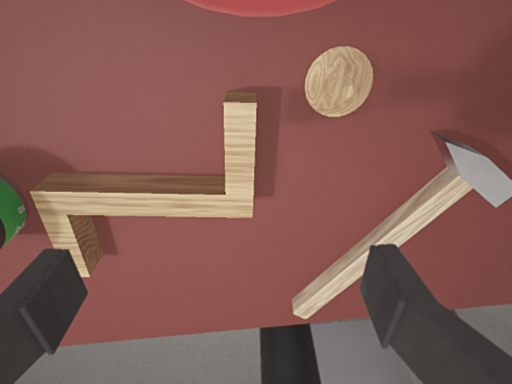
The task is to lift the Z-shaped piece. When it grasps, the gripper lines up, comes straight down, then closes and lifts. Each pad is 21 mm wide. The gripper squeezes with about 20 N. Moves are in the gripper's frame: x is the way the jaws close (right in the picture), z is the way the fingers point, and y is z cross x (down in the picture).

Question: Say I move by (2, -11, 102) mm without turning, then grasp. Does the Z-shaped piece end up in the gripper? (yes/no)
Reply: no

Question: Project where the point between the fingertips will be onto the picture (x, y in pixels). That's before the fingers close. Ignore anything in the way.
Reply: (238, 130)

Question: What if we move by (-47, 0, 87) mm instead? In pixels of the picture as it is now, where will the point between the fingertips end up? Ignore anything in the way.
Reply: (153, 158)

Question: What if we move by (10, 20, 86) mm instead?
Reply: (251, 187)

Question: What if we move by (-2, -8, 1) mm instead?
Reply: (215, 249)

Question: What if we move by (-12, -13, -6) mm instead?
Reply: (178, 252)

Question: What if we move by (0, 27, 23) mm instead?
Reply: (230, 274)

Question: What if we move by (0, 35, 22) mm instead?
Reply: (231, 288)

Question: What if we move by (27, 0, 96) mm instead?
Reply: (278, 151)

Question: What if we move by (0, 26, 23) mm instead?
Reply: (230, 272)
